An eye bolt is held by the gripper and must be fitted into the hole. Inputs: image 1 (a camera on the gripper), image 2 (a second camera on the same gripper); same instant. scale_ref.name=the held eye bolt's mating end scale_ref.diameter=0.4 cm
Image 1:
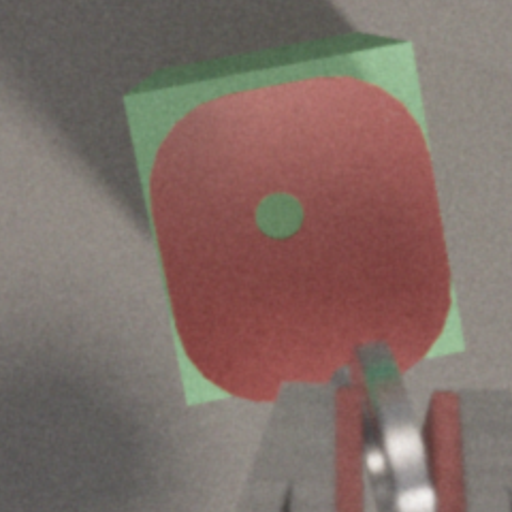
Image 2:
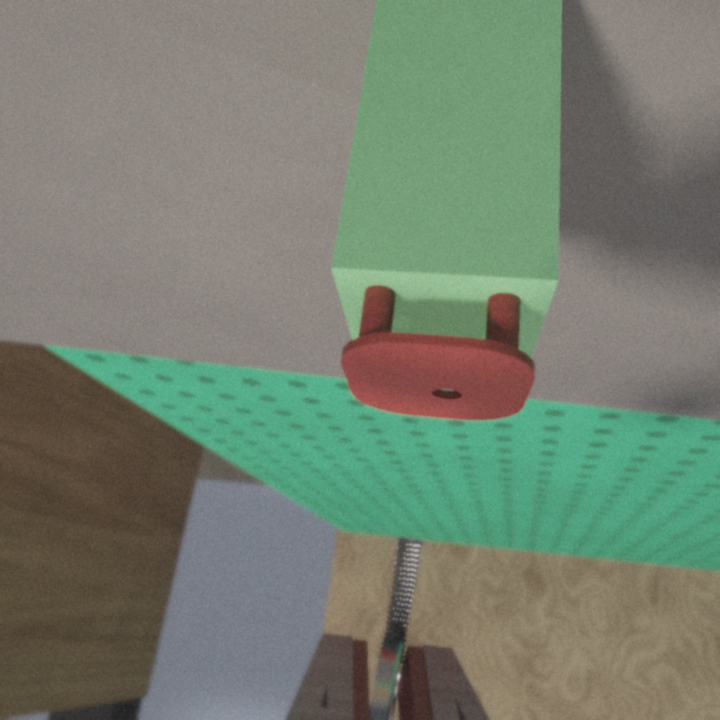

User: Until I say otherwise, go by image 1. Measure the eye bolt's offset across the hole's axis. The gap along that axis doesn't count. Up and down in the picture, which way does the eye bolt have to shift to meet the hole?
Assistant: Up

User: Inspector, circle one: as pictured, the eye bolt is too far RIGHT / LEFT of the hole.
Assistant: Right

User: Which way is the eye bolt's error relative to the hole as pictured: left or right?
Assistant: Right

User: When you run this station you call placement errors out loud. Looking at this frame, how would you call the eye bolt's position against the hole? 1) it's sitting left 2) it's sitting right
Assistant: 2

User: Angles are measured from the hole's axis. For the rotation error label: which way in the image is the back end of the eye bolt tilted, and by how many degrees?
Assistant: Right, 3°

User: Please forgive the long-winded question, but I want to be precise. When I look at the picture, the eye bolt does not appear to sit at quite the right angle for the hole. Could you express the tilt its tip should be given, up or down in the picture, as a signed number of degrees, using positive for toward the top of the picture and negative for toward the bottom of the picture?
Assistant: +2°

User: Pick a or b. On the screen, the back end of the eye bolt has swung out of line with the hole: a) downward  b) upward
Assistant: b
